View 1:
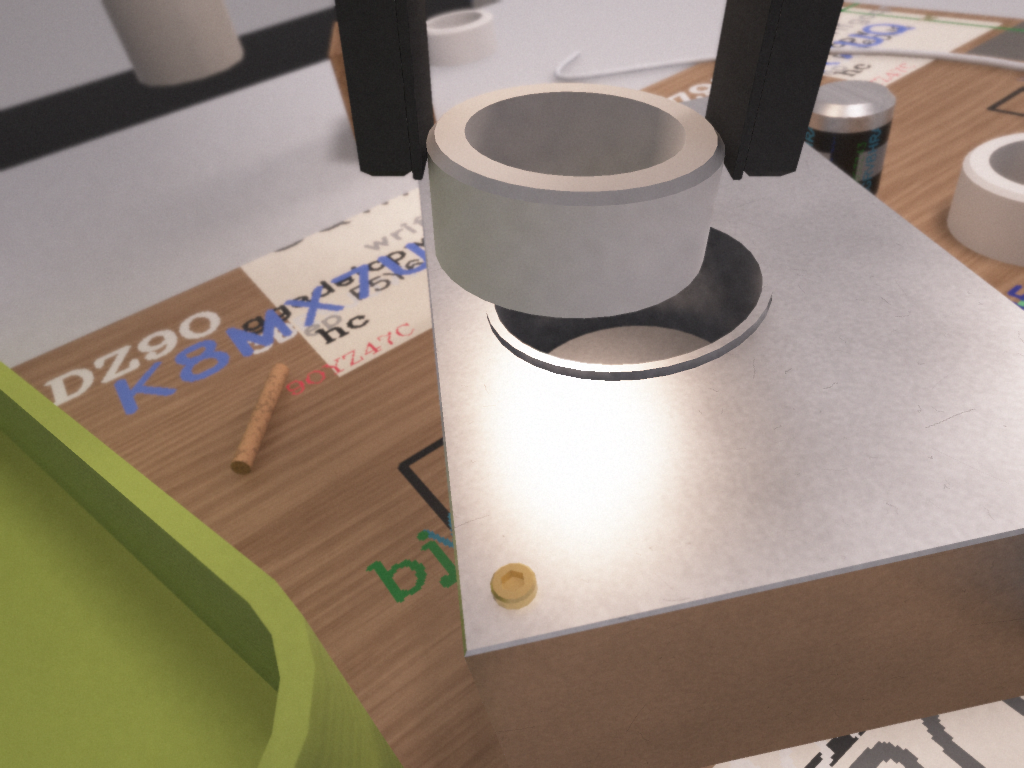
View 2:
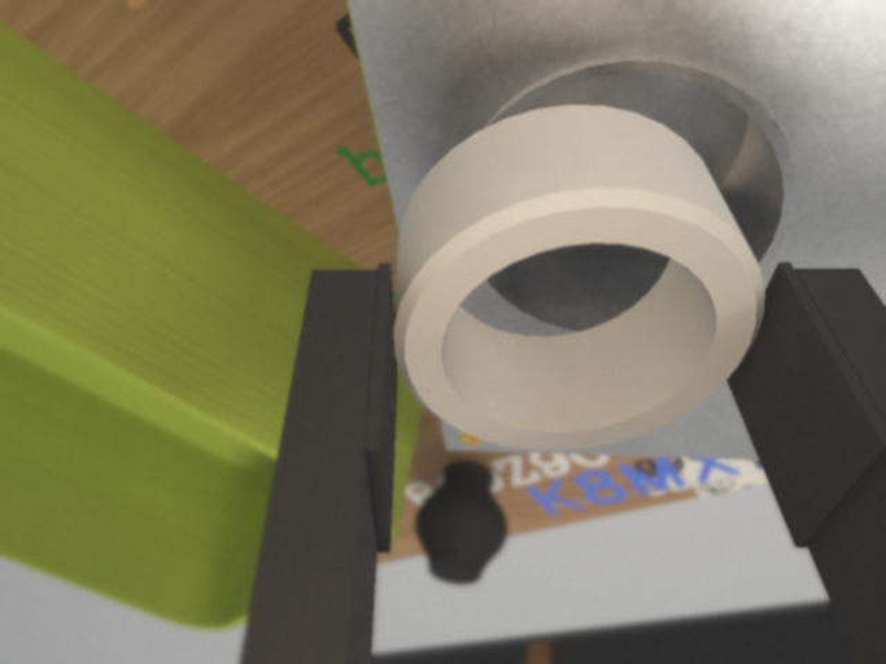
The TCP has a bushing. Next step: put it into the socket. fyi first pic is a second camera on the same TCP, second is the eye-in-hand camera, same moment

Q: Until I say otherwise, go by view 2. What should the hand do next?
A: Tilt the bushing's back end 9° left, pivoting on its leading end. Move the bushing 7 mm right and 2 mm away from the camera. Then guide it straight in.
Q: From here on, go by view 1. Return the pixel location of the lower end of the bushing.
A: [567, 240]
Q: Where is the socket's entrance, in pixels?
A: [623, 280]
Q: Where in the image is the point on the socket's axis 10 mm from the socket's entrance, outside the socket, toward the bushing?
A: [619, 217]
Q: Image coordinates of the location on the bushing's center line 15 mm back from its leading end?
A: [574, 132]
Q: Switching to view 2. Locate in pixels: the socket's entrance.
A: [615, 224]
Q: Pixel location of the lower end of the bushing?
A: [555, 254]
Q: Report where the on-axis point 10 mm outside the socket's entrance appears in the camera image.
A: [619, 276]
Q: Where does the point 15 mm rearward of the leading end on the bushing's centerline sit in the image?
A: [575, 348]
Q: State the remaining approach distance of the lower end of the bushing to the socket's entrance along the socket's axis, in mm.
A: 8 mm
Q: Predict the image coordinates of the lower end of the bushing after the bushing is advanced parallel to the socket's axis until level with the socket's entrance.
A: [557, 217]
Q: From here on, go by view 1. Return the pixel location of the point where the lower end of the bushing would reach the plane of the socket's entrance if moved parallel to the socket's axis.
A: [573, 286]
